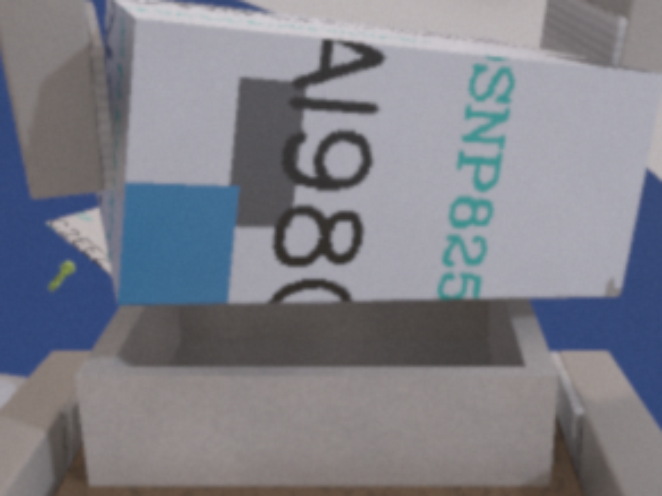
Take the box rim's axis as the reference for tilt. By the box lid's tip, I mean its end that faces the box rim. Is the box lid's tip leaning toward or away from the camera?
It's leaning toward the camera.
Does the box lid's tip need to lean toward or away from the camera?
It needs to lean away from the camera.
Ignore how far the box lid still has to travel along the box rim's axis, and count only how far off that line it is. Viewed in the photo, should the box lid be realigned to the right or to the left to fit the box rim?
Left
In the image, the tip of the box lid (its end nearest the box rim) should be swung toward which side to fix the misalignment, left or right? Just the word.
right
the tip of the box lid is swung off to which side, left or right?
left
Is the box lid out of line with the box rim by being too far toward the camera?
No
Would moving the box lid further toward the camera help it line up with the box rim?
Yes
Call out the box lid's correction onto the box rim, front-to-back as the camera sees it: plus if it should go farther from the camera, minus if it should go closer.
-1.9 mm
